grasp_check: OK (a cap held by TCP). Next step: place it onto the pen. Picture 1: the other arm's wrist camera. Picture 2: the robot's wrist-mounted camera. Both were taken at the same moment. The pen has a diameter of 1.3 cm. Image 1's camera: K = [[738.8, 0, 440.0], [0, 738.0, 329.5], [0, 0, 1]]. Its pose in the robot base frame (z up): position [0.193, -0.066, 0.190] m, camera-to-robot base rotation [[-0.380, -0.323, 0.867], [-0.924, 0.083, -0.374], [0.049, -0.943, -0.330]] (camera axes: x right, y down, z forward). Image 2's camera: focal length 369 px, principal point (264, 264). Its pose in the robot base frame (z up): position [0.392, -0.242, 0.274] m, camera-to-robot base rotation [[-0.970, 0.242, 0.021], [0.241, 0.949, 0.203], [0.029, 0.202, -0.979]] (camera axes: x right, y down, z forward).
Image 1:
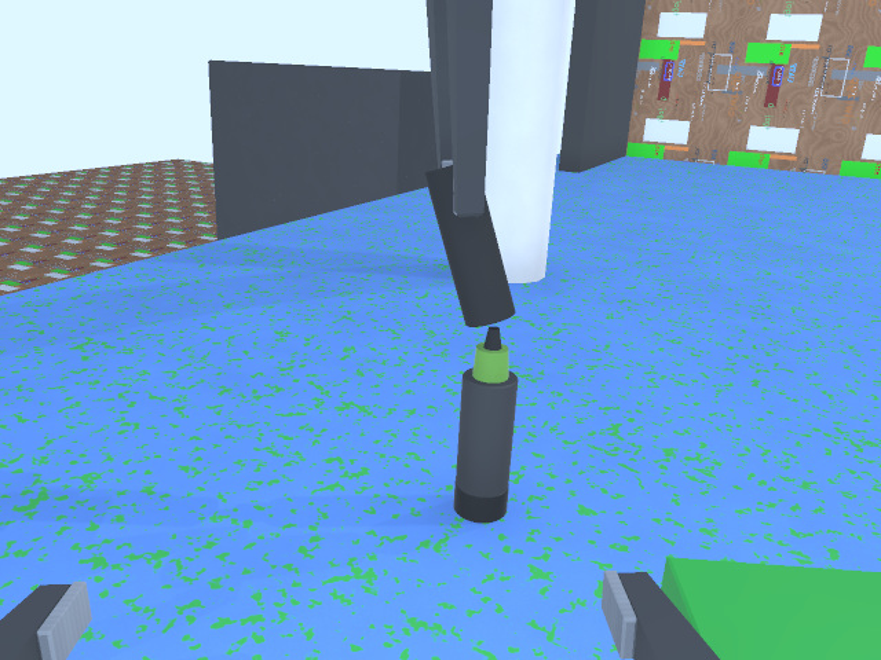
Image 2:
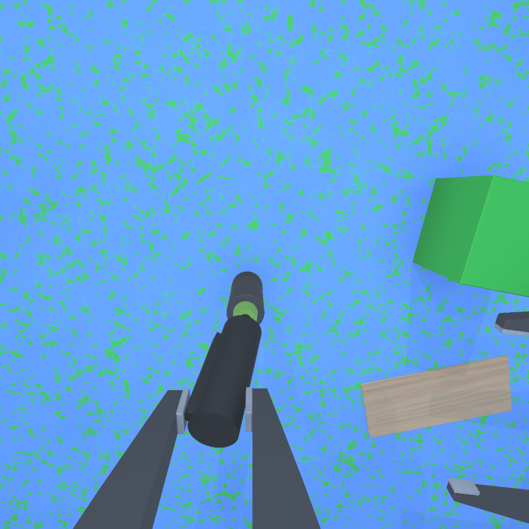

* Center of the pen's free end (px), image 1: (494, 328)
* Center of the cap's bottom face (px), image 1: (490, 319)
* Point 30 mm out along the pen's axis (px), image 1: (500, 244)
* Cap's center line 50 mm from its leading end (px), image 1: (453, 179)
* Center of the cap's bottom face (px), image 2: (242, 330)
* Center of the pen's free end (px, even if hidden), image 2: (244, 325)
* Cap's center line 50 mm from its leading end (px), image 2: (216, 419)
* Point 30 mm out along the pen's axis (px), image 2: (242, 352)
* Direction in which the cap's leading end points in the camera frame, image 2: [0.14, -0.48, 0.87]
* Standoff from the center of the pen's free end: 3.1 mm
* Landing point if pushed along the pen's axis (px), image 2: (242, 328)
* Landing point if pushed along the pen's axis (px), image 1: (490, 327)
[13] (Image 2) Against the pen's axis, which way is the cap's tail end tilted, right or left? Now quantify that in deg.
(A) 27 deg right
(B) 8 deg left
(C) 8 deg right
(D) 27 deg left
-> B
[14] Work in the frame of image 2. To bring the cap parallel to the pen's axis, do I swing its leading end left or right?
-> Left
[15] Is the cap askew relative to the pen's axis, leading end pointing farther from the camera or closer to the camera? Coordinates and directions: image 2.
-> Closer
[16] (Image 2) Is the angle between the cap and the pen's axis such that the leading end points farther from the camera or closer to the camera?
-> Closer
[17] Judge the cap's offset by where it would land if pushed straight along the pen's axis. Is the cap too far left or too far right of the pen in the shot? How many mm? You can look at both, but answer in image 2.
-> Left, 0.7 mm
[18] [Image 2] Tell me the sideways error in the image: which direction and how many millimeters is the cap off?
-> Left, 0.7 mm
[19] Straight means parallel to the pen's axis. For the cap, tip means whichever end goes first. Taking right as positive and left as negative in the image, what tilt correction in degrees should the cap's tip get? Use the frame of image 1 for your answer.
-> -19°
